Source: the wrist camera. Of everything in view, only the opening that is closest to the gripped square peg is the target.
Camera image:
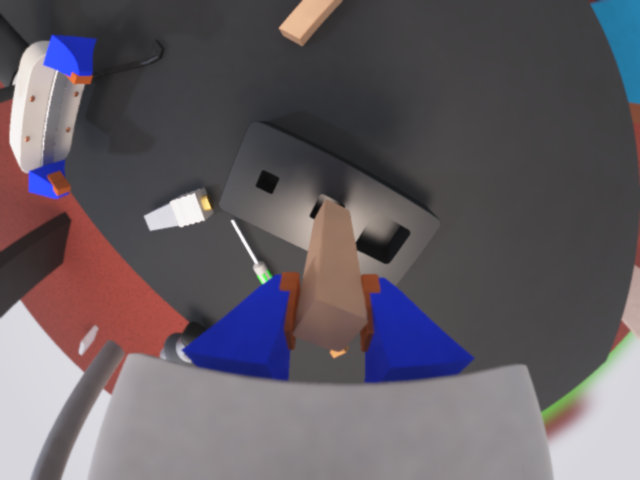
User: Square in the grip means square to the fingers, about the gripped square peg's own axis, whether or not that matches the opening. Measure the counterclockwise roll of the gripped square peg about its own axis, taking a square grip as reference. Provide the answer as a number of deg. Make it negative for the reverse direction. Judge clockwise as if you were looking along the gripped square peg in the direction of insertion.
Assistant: -27

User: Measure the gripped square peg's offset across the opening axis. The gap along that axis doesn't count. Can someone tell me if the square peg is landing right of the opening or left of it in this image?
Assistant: It's landing right of it.

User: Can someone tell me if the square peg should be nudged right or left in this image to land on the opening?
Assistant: It should be nudged left.

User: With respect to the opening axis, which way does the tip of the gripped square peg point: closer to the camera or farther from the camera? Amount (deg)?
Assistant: 0°

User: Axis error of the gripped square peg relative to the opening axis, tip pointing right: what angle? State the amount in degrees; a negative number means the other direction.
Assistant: 0
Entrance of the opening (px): [327, 211]
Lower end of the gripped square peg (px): [331, 216]
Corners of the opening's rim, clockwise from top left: [321, 193], [346, 206], [332, 228], [308, 216]
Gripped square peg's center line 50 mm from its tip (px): [331, 255]
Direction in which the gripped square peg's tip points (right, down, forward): [0.05, -0.44, 0.90]
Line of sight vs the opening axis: 20°
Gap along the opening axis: 11 mm
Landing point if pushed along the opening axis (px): [331, 211]
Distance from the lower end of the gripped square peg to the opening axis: 3 mm
